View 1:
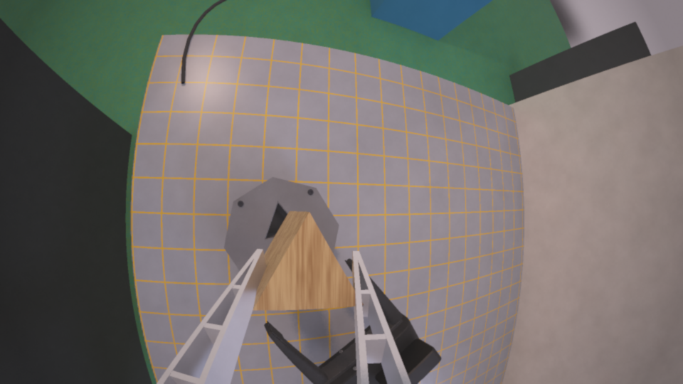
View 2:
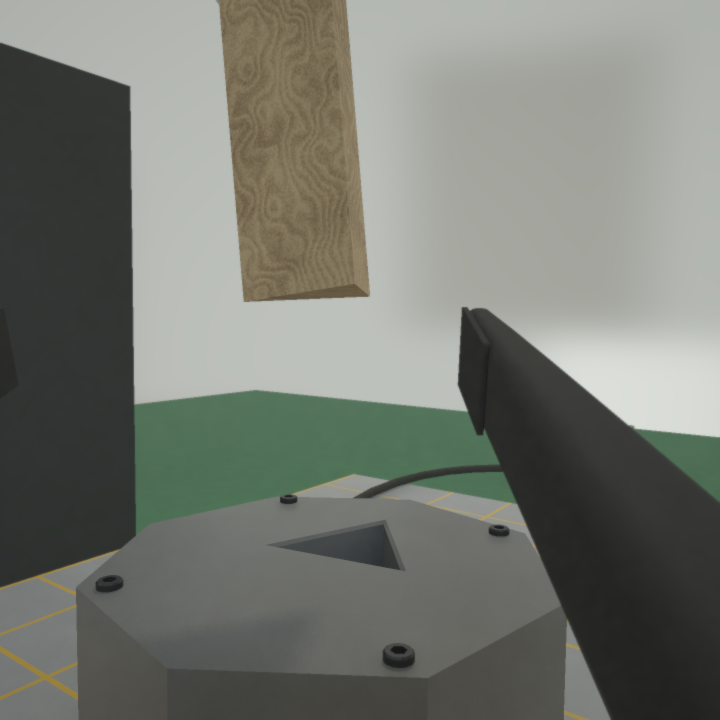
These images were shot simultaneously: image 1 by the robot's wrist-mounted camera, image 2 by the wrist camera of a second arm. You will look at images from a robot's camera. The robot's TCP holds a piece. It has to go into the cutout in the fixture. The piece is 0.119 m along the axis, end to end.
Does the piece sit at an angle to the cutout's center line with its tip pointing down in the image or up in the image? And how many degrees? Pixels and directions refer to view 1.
0°
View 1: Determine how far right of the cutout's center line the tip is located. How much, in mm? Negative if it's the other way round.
-4
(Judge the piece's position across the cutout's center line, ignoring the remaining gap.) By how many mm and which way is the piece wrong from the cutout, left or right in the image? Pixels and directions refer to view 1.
4 mm left
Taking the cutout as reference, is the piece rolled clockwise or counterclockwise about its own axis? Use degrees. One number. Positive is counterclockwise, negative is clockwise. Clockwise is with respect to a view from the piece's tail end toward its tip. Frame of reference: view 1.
-11
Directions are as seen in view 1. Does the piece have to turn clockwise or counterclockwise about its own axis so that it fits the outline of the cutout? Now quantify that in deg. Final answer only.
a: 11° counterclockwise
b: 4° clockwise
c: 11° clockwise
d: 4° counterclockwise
a
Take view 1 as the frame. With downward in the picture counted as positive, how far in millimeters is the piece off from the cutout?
+9 mm
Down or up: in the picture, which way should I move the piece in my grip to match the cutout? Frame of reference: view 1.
up
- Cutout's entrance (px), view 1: (282, 224)
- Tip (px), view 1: (289, 240)
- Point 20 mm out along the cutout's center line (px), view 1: (284, 225)
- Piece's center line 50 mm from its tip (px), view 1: (294, 249)
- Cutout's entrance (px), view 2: (352, 543)
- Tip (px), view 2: (322, 294)
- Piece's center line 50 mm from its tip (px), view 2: (308, 118)
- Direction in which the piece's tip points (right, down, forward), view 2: [0.08, 1.00, 0.01]
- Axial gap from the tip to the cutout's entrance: 74 mm
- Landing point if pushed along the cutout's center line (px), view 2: (321, 548)
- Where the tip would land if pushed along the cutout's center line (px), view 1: (278, 233)
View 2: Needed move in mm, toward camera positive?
-4 mm
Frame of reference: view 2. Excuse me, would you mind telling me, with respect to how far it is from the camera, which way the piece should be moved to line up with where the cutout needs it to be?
Farther from the camera
